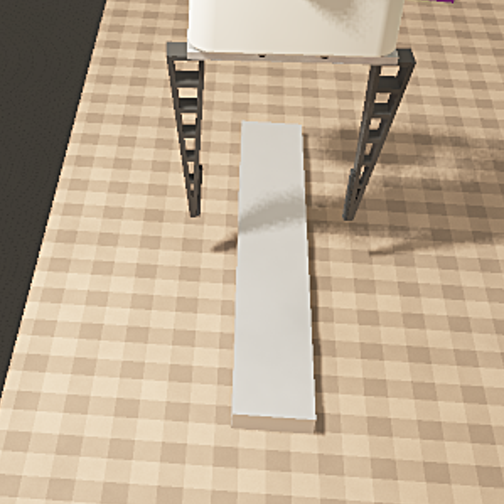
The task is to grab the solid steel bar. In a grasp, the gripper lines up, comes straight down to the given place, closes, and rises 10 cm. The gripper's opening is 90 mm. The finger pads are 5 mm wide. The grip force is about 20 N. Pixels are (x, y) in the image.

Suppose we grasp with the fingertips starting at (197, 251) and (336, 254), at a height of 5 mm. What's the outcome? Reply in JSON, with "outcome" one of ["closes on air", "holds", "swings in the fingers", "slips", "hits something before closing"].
{"outcome": "holds"}
